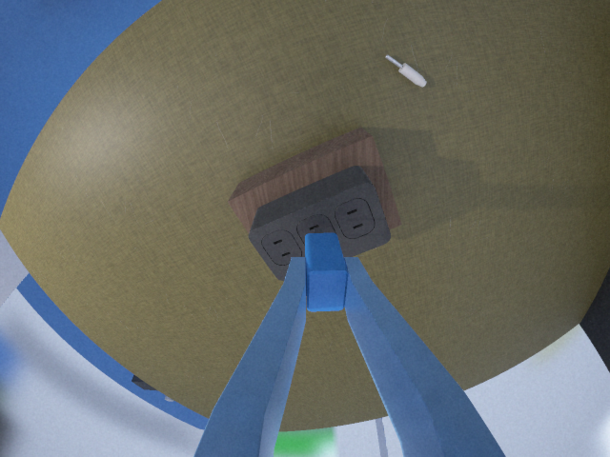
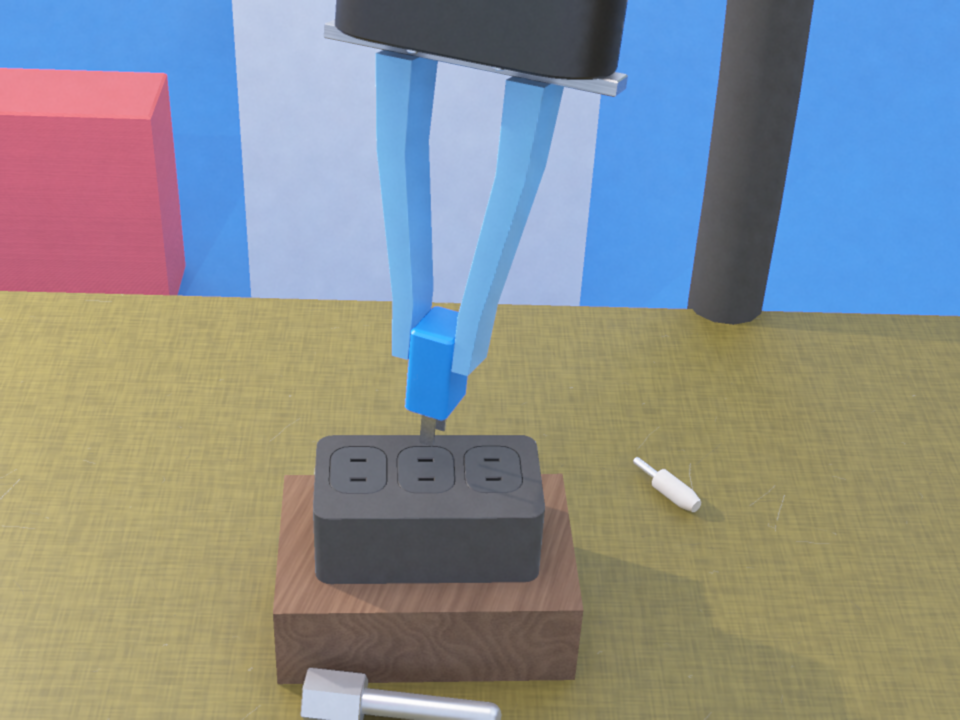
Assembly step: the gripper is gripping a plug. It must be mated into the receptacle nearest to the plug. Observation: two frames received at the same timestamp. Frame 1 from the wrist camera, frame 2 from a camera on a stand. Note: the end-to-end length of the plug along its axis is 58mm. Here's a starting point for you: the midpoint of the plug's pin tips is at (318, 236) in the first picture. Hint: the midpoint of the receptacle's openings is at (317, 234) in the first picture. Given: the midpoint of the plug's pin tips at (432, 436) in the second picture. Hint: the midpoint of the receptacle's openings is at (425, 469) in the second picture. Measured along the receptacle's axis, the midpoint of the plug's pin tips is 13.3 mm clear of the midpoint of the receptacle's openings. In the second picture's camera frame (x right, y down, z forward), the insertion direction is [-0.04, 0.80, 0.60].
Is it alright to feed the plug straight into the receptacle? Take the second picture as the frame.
Not yet. Swing the plug's rear end 3 degrees left and 4 degrees towards the camera, pivoting on its tip. Twist it 25 degrees counterclockwise, as seen from its rear end. Move the plug 2.5 mm left and 6.2 mm towards the camera. Then push it straight in.
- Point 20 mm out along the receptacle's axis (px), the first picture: (319, 250)
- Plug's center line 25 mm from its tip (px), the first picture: (321, 257)
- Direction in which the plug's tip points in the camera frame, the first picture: [-0.03, -0.44, 0.90]
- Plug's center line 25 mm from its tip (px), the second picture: (436, 388)
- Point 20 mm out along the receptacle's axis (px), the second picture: (426, 433)
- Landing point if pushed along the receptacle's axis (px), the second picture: (431, 460)
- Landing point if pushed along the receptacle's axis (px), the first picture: (317, 226)
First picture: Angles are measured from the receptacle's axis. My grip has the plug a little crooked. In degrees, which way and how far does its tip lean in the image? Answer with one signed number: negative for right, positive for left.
2°
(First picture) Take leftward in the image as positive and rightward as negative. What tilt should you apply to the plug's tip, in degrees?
-2°
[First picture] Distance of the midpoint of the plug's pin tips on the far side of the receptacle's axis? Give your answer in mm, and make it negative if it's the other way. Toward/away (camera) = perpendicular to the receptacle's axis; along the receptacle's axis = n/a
-6.7
